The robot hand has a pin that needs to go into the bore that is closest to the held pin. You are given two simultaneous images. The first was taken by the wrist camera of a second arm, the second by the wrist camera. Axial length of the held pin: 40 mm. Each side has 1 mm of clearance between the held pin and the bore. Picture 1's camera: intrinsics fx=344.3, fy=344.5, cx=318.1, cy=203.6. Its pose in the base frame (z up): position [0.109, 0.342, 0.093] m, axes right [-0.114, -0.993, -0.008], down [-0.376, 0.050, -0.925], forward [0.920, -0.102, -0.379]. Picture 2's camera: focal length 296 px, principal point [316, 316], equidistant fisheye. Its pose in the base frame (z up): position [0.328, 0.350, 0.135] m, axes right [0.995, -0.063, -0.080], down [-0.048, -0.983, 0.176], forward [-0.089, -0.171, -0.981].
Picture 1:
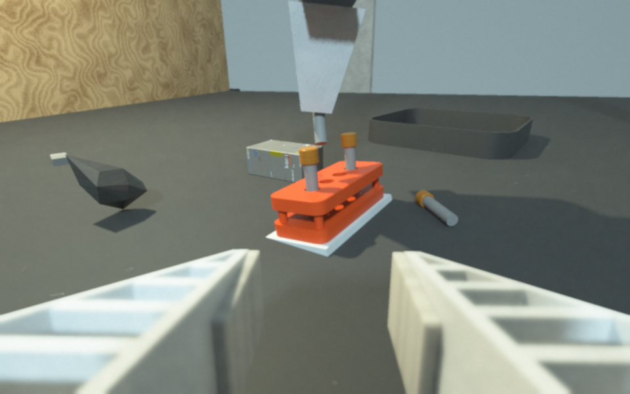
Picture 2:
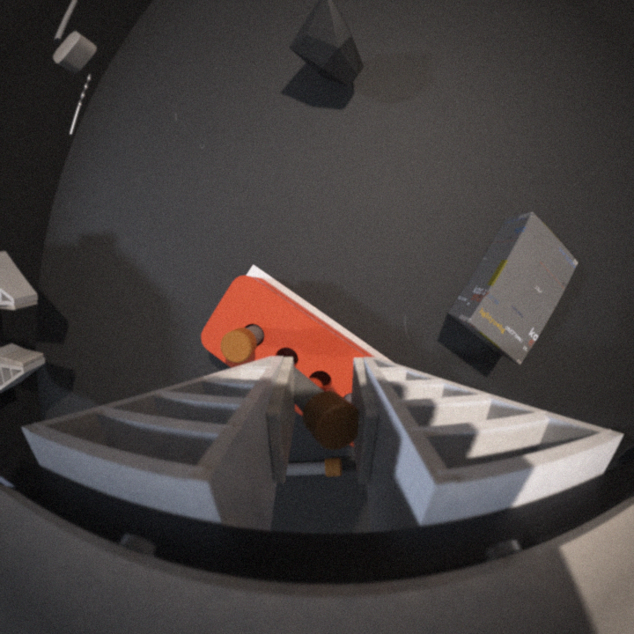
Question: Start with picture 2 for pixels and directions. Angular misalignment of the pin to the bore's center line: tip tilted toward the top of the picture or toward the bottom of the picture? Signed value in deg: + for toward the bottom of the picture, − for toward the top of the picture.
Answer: -1
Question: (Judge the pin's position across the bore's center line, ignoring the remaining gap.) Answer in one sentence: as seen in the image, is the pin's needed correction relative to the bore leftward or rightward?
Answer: Its needed correction is leftward.
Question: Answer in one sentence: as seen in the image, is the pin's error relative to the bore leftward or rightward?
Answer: Its error is rightward.
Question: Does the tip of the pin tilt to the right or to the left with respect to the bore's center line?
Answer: left
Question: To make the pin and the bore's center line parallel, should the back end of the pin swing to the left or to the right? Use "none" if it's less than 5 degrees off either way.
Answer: left
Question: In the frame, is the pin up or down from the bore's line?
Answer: It's up from the line in the frame.
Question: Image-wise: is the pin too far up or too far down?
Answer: Too far up
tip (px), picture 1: [321, 143]
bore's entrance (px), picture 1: [326, 181]
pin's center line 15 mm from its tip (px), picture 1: [319, 118]
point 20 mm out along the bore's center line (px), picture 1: [323, 148]
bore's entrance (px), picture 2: [286, 359]
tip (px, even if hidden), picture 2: [284, 372]
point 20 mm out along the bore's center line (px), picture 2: [278, 373]
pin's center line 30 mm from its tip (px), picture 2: [321, 409]
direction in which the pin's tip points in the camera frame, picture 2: [-0.38, -0.11, 0.92]
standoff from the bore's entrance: 22.7 mm
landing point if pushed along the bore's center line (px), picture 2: [291, 356]
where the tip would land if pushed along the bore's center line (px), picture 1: [324, 180]
